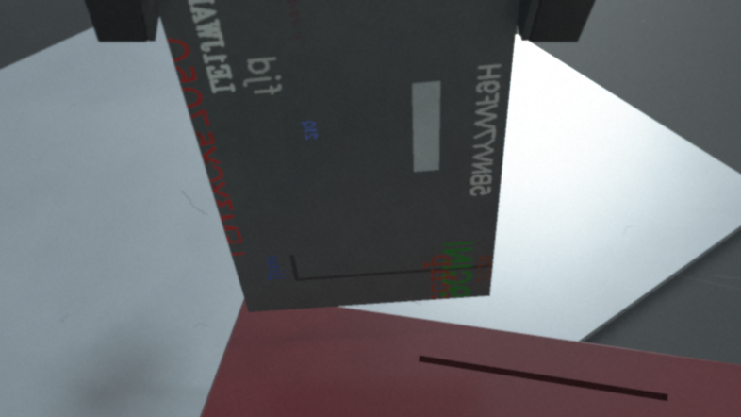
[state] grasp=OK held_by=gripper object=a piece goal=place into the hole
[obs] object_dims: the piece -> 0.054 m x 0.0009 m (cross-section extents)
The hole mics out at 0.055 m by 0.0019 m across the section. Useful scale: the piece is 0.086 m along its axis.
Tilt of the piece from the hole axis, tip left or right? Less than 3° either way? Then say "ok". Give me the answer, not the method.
ok

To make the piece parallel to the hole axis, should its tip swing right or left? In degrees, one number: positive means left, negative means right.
0

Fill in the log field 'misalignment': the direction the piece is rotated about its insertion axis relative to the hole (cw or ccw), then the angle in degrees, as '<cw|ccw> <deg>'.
ccw 15

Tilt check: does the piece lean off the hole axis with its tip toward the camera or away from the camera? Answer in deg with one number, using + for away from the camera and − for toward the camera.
3

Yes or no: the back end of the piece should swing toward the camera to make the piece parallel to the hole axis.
no

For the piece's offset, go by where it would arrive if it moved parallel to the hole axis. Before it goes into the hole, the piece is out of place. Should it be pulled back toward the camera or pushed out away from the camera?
Pulled back

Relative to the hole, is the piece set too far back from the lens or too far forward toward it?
Too far back from the lens, 5.1 mm.
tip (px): (367, 303)
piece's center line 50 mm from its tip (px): (351, 145)
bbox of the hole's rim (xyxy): [420, 355, 665, 400]
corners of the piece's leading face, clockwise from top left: (254, 309), (483, 293), (483, 297), (254, 312)
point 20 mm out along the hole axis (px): (549, 326)
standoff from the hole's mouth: 17.1 mm
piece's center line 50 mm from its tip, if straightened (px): (354, 135)
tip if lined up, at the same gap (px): (547, 334)
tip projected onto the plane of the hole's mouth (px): (370, 346)
